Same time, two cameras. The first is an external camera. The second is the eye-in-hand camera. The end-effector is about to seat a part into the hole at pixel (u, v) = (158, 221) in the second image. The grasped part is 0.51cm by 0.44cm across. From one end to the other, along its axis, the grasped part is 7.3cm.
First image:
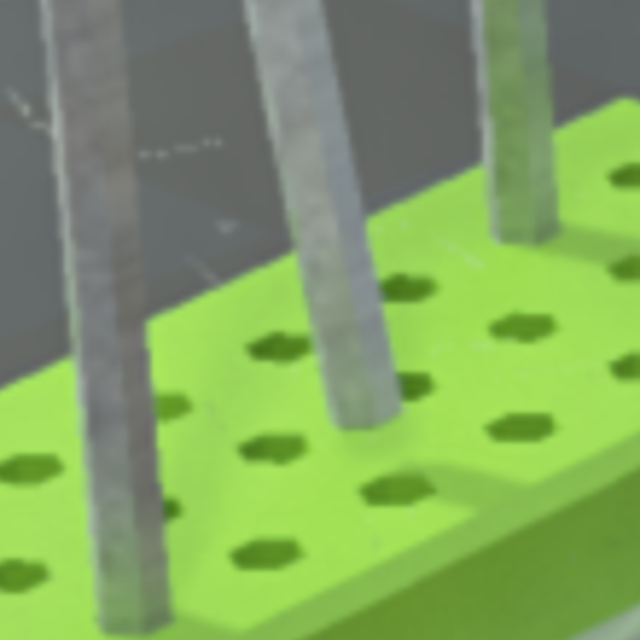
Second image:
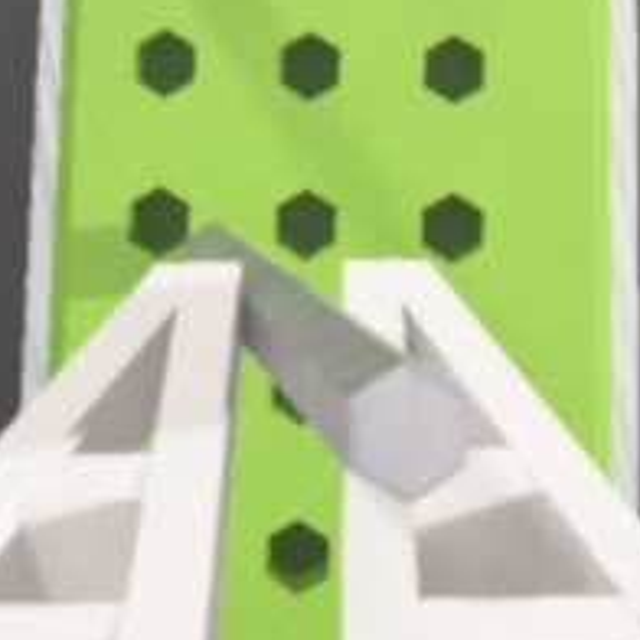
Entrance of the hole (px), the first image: [396, 490]
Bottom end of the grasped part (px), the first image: [367, 420]
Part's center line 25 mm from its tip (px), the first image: [293, 55]
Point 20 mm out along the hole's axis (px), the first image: [373, 204]
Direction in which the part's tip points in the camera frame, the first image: [0.19, 0.97, 0.14]
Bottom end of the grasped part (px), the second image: [213, 255]
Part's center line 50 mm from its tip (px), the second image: [314, 347]
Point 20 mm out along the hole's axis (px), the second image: [126, 240]
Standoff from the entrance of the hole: 2.9 mm
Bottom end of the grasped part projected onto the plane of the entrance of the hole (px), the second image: [216, 252]
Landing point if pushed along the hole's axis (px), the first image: [370, 462]
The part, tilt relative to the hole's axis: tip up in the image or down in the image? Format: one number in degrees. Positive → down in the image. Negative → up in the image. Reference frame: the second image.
-1
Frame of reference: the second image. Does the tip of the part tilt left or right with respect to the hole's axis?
Left
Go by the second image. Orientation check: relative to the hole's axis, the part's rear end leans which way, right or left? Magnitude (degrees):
Right, 10 degrees
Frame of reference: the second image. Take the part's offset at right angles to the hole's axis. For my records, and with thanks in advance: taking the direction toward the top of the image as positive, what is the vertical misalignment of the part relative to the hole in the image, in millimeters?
-2.3 mm
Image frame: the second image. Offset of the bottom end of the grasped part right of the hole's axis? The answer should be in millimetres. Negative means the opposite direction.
4.4
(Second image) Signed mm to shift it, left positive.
4.4 mm
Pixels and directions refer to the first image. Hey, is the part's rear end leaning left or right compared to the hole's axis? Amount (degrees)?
Left, 7 degrees
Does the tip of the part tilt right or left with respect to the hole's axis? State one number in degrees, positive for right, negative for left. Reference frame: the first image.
7
